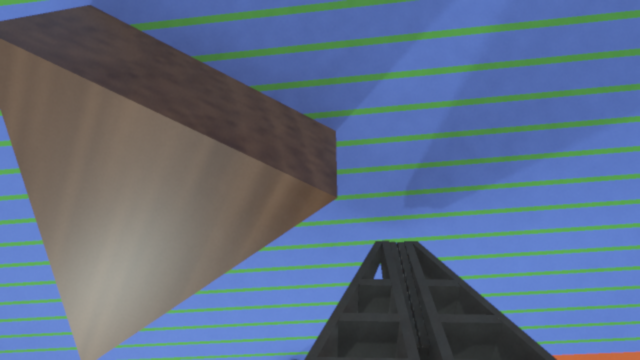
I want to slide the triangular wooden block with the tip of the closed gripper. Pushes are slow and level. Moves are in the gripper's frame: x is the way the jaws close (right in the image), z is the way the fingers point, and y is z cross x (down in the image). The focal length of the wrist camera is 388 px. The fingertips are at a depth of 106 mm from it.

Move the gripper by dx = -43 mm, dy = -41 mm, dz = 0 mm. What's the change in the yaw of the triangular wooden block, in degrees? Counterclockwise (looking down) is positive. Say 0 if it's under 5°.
46

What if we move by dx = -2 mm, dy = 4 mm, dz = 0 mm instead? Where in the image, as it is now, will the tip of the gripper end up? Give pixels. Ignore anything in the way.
[387, 262]

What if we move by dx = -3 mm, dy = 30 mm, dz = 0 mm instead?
[377, 327]
